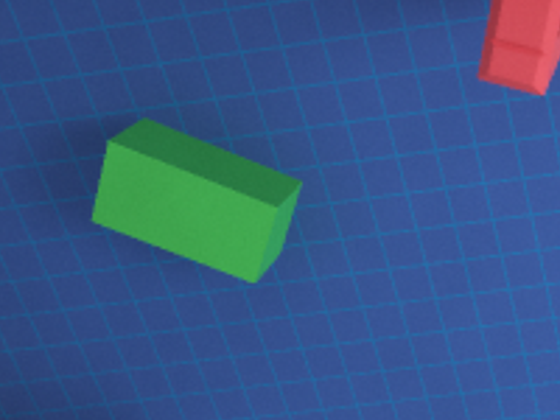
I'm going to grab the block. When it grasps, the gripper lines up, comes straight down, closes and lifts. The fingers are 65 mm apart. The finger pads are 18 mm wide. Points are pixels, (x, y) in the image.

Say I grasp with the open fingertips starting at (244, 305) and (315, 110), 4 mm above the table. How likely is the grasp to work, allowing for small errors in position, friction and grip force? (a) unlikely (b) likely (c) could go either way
b
